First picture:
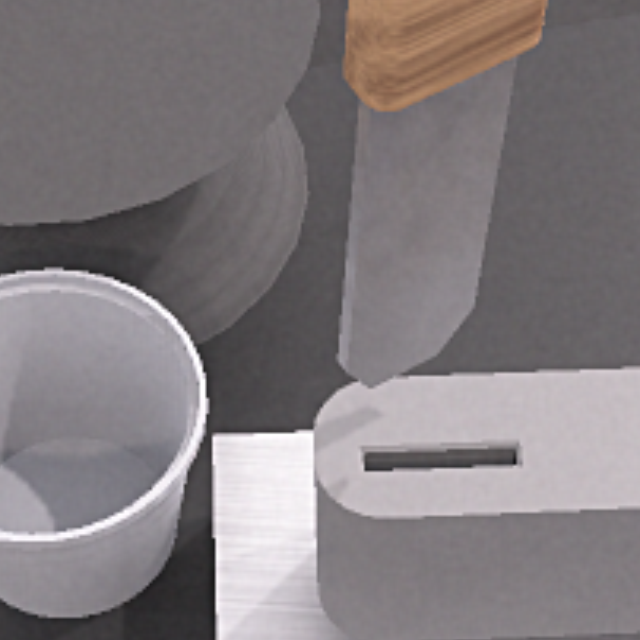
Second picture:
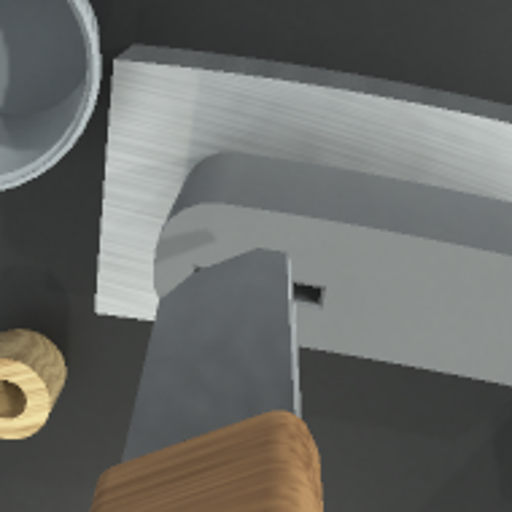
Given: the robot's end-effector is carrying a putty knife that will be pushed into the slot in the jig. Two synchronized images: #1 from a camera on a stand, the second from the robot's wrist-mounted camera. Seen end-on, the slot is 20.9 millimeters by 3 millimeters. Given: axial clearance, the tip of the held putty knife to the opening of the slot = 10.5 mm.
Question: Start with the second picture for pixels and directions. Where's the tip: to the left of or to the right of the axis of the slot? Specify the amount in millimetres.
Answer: 5.4 mm left

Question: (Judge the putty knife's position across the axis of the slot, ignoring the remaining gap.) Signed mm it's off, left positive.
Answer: 5.4 mm

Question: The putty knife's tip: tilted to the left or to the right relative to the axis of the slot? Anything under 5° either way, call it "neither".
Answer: neither

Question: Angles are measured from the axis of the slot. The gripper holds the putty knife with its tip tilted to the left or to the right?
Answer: The tip is tilted to the left.

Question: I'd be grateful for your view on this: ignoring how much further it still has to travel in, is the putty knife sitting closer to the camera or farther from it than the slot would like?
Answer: closer

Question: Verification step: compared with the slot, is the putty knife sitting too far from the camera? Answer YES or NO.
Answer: NO

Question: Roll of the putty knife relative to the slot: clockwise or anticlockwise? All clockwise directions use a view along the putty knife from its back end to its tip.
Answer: Anticlockwise
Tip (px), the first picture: (401, 369)
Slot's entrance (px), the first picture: (440, 456)
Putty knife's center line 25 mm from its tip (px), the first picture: (417, 251)
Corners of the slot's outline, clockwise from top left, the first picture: (362, 450), (515, 444), (517, 462), (364, 468)
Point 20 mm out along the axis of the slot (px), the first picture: (445, 370)
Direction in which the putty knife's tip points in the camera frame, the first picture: [-0.08, 0.46, 0.88]
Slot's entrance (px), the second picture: (256, 287)
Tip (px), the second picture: (226, 263)
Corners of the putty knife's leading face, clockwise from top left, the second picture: (192, 272), (257, 247), (260, 253), (195, 278)
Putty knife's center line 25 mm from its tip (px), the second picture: (220, 331)
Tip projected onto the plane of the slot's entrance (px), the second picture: (231, 241)
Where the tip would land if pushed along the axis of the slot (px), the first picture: (400, 413)

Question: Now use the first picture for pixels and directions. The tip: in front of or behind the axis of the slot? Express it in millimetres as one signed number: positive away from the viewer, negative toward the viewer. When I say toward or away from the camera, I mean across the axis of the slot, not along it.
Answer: 6.6
